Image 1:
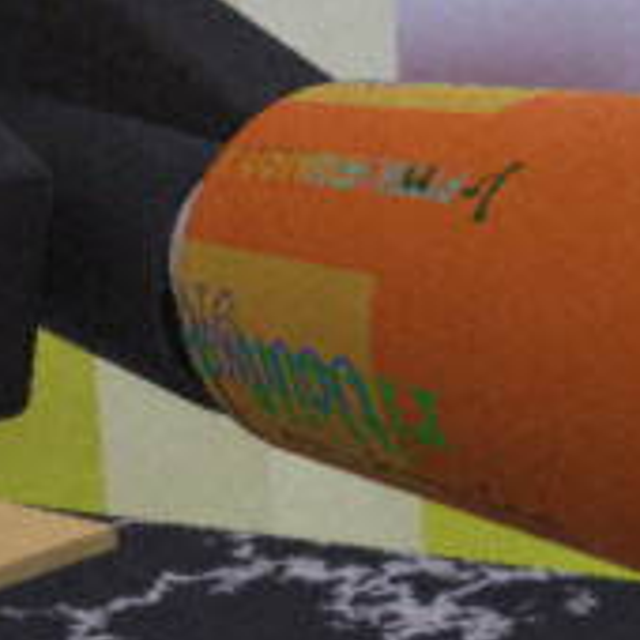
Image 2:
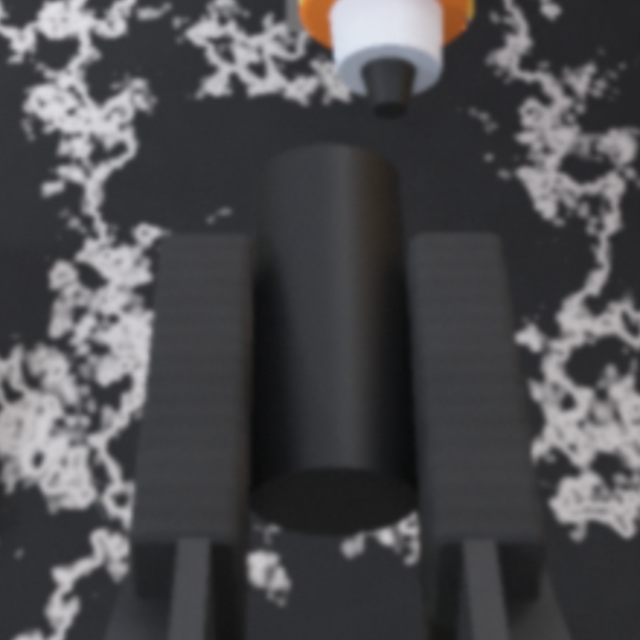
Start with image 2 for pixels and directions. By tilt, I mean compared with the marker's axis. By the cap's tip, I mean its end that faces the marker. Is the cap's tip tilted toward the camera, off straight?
No.
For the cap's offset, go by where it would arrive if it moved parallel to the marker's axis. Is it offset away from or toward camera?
Away
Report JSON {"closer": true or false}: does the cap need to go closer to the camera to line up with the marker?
{"closer": true}
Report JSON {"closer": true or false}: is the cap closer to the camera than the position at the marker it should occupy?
{"closer": false}
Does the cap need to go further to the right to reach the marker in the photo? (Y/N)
Y
